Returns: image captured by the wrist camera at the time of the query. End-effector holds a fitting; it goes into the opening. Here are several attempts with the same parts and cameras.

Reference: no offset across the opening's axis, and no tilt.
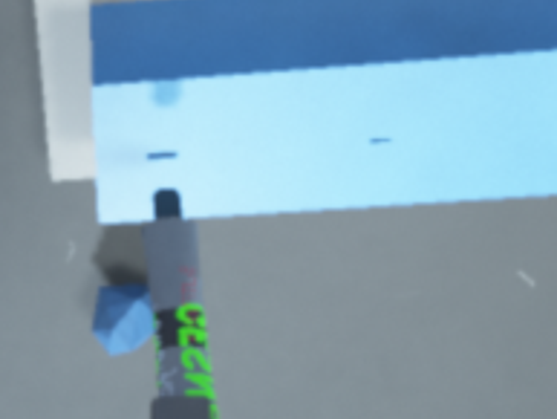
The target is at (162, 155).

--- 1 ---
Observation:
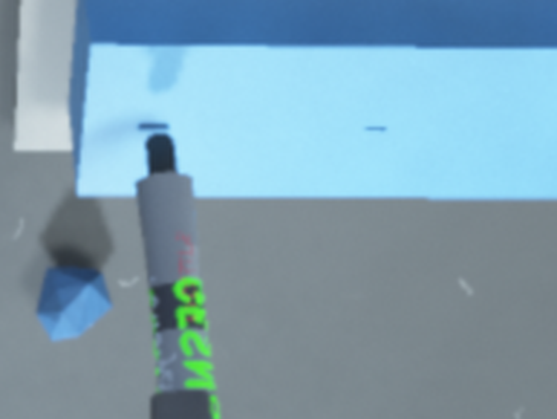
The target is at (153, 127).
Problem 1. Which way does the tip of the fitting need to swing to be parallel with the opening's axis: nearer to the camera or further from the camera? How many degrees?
11° further

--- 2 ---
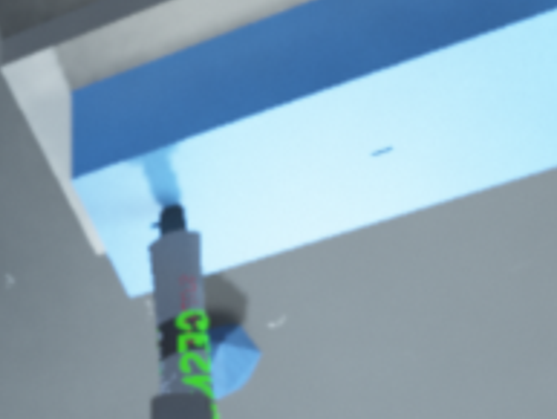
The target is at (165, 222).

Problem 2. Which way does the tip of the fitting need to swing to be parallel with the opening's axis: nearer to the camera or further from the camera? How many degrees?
4° nearer

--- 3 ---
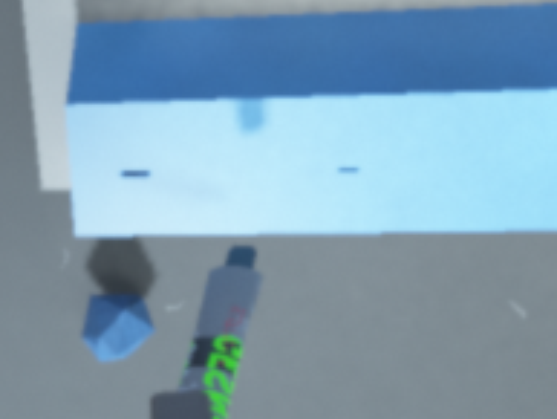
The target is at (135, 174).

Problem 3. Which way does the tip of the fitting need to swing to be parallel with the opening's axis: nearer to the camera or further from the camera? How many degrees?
11° nearer

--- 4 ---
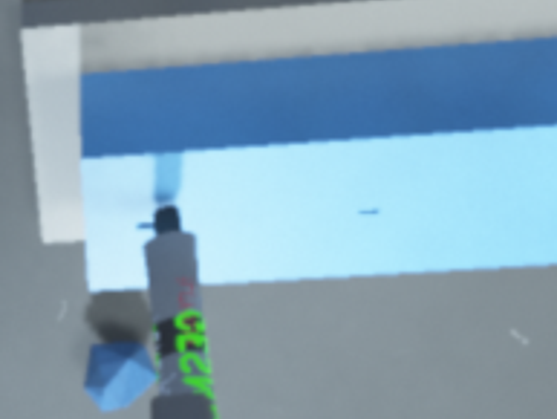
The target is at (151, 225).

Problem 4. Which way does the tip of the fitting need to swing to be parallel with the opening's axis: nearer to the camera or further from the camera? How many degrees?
3° nearer
